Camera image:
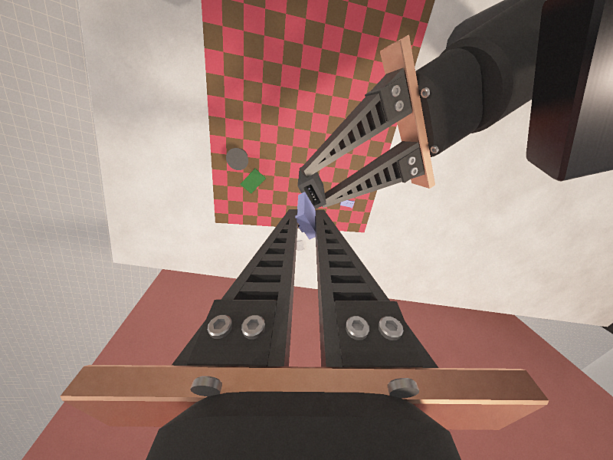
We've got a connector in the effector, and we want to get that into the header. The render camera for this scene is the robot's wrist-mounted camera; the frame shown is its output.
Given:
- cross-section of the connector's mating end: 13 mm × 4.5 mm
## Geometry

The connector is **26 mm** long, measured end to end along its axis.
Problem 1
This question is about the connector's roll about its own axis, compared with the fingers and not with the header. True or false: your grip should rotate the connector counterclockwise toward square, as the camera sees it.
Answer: False
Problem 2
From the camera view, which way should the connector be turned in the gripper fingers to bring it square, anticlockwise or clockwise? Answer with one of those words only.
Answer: clockwise
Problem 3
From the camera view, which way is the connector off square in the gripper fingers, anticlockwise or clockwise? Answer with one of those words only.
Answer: anticlockwise
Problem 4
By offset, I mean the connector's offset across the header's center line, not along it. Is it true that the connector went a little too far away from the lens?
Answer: Yes
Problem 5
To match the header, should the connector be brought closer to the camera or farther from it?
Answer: Closer
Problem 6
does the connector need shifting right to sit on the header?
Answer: yes
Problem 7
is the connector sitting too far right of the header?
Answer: no
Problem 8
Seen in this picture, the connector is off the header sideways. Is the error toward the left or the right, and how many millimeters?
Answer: Toward the left, 3 mm
